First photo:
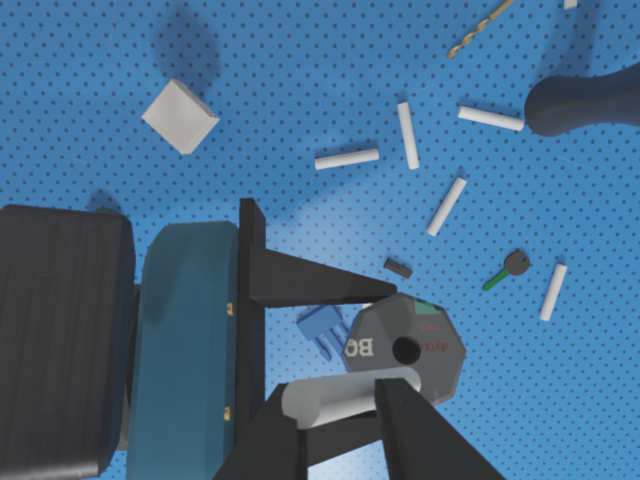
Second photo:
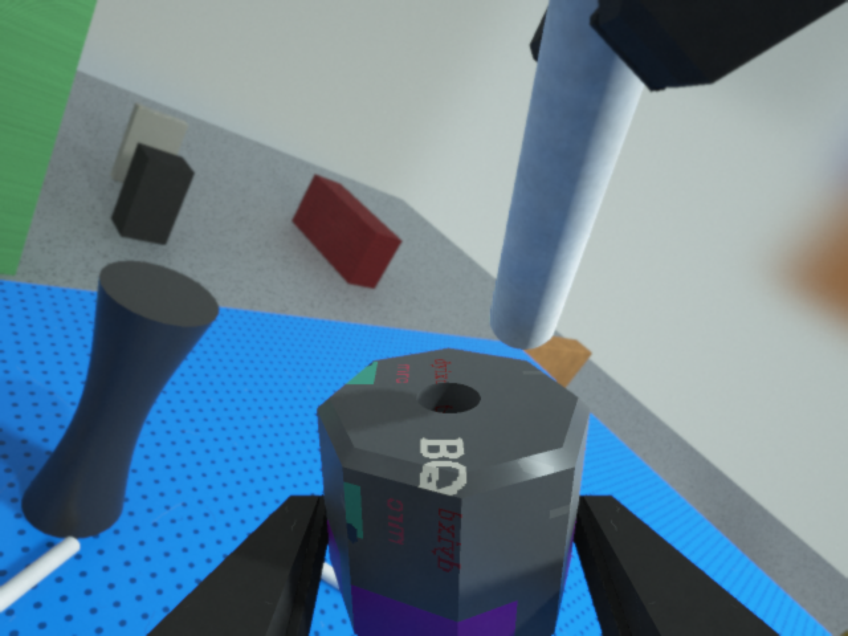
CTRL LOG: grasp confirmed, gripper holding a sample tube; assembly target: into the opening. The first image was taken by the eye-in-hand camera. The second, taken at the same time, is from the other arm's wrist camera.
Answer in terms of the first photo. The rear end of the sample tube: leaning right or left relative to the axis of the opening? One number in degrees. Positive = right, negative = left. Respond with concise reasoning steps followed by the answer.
Tip at [407, 381]
50 mm back along its center line: [310, 401]
If it were straight, that would be at [466, 393]
The difference has a component of 149.4 px left
At about 5.55 px/mm, that's 149.4 / 5.55 = 26.9 mm
Its rear end leans asin(26.9 / 50) = 33° that way, so its tip points right
Answer: -33
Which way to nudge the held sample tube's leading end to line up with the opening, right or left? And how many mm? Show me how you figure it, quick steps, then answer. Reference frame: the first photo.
Tip at [407, 381], opening at [406, 350]
Gap along the axis ≈ 12.5 mm
Pushed straight in, it lands at [399, 380]
Its miss has a component of 8.5 px left
Scale that way ≈ 3.11 px/mm
Offset = 8.5 / 3.11 = 2.7 mm
Answer: right, 2.7 mm
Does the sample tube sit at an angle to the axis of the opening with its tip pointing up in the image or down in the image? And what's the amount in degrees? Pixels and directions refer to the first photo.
up, 2 deg
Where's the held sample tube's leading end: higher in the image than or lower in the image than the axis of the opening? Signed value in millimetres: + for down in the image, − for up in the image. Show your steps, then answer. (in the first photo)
Tip at [407, 381], opening at [406, 350]
Gap along the axis ≈ 12.5 mm
Pushed straight in, it lands at [399, 380]
Its miss has a component of 30.3 px down in the image
Scale that way ≈ 3.23 px/mm
Offset = 30.3 / 3.23 = 9.4 mm
Answer: 9.4
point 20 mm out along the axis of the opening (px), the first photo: [420, 347]
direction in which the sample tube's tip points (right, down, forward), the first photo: [0.54, 0.18, 0.82]
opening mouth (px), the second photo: [448, 397]
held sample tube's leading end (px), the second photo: [520, 325]
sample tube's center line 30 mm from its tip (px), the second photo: [576, 123]
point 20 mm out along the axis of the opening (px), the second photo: [450, 264]
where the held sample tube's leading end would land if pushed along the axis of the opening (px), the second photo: [515, 407]
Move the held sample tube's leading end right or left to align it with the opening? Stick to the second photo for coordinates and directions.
left
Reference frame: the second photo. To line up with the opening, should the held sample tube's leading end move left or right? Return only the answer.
left
